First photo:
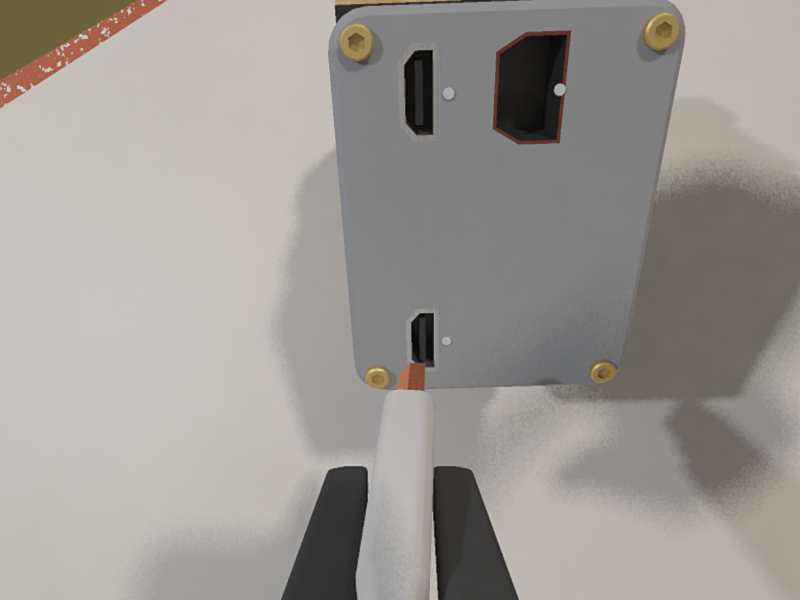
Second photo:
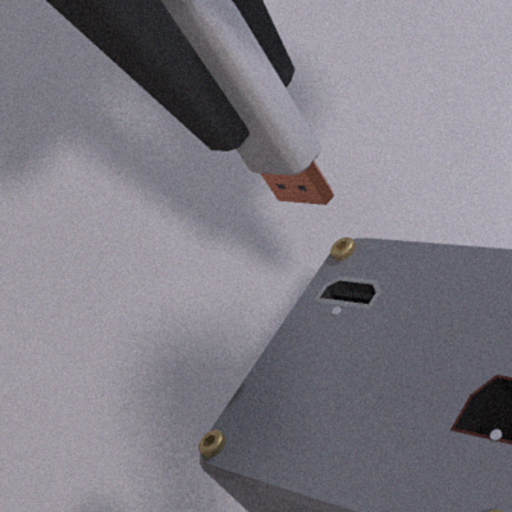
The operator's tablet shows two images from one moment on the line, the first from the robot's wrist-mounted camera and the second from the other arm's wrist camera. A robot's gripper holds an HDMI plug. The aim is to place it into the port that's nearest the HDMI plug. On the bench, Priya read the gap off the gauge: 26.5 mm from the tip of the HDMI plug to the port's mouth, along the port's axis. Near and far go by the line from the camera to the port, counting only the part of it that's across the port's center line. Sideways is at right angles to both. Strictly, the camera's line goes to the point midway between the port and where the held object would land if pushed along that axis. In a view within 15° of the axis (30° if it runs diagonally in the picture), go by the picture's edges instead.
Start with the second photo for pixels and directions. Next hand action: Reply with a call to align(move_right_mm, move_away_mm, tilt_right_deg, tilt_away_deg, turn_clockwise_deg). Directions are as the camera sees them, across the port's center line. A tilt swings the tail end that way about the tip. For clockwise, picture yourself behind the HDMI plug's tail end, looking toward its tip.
align(-5.2, 3.3, -4, -2, -2)
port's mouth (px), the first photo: (422, 341)
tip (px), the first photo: (412, 394)
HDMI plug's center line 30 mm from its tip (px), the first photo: (399, 533)
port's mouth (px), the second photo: (349, 291)
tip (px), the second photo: (308, 196)
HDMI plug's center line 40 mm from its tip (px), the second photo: (197, 21)
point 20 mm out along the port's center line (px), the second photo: (300, 227)
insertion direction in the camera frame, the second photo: [0.48, 0.61, 0.63]
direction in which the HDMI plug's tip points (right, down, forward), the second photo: [0.44, 0.67, 0.60]
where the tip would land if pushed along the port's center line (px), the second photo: (374, 284)
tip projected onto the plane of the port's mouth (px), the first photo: (410, 320)
